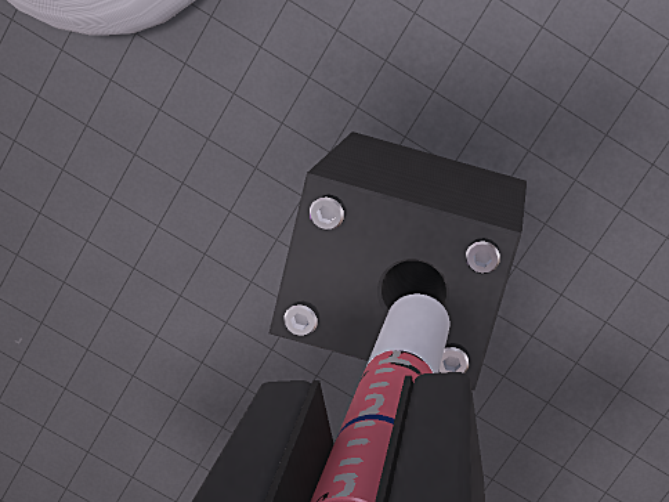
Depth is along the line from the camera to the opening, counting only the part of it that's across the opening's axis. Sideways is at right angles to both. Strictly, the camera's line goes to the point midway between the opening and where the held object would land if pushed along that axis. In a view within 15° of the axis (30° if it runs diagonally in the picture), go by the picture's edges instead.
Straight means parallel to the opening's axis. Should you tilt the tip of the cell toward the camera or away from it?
away
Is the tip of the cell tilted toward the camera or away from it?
toward
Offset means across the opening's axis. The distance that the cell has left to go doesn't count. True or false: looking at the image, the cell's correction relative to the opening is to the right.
False
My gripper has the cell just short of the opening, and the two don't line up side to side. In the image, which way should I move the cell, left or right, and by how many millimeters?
Left, 2.6 mm
